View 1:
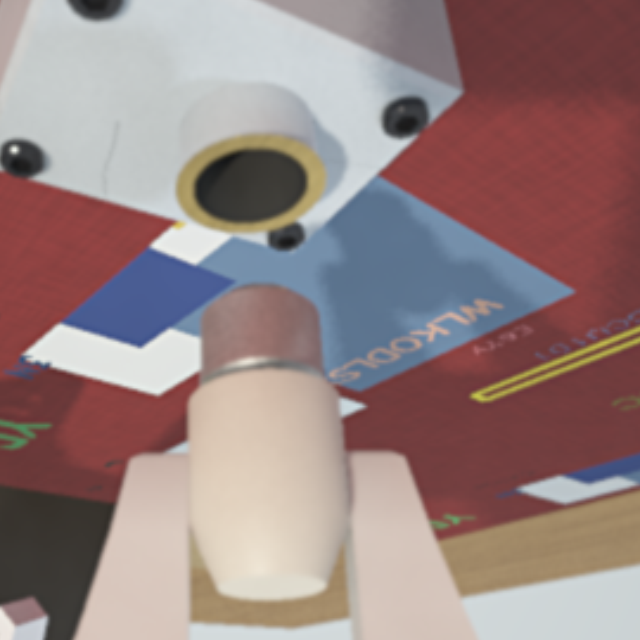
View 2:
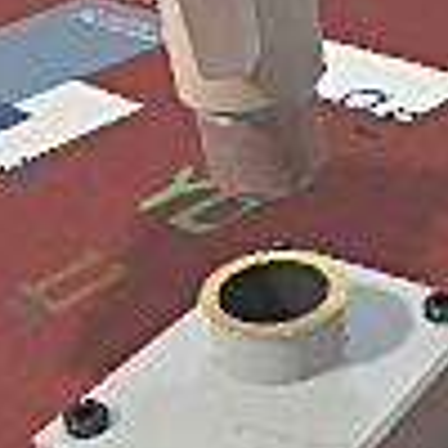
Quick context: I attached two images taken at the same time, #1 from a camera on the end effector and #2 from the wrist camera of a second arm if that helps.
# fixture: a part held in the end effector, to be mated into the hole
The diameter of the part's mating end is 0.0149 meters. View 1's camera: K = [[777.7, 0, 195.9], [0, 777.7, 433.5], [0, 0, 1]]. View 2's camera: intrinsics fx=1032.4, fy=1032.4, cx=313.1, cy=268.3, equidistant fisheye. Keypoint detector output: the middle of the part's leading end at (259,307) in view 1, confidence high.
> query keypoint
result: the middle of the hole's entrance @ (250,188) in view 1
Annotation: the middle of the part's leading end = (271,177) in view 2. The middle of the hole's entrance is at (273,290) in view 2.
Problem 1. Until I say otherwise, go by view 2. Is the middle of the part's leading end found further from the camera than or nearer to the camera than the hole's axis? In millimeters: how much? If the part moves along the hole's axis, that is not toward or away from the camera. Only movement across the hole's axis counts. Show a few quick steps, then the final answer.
View 2: tip at (271,177), hole at (273,290)
View 1: tip at (259,307), hole at (250,188)
Let g be the gap along the axis, d the offset away from view 2's camera, and s the offset to the right in view 2
s ≈ 1.4 mm
In view 2 it looks 14.2 mm out along the axis: 0.83 g + 0.56 d = 14.2
In view 1 it looks -0.2 mm across the axis (right is positive): 1.0 d + 0.1 s = -0.2
Solving: g = 17.3 mm, d = -0.3 mm
Answer: 0.3 mm nearer
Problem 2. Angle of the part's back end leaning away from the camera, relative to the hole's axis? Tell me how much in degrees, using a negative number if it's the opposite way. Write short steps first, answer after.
If it were straight, the part would be seen about 62° from end-on
It's seen about 61° from end-on
Its back end leans 62 - 61 = 1° nearer to the camera, so its tip points further from the camera
Answer: -1
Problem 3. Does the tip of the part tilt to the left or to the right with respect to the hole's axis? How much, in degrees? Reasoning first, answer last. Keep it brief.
Tip at (271,177)
10 mm back along its center line: (257,107)
If it were straight, that would be at (262,105)
The difference has a component of 5.3 px to the left
At about 8.24 px/mm, that's 5.3 / 8.24 = 0.6 mm
Its back end leans asin(0.6 / 10) = 3° that way, so its tip points to the right
Answer: 3 deg right
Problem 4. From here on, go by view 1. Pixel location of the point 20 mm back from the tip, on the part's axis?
(265,452)
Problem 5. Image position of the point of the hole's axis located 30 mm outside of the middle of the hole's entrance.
(268,393)
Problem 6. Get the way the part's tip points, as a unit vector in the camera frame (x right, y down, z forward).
[0.00, -0.91, 0.41]
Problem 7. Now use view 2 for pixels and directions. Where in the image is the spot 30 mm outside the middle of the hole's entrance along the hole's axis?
(248,85)
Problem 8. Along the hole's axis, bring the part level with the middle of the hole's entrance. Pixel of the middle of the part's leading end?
(284,290)
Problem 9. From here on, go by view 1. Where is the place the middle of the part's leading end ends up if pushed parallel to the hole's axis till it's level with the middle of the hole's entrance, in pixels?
(249,195)
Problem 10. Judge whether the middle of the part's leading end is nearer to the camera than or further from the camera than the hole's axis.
further
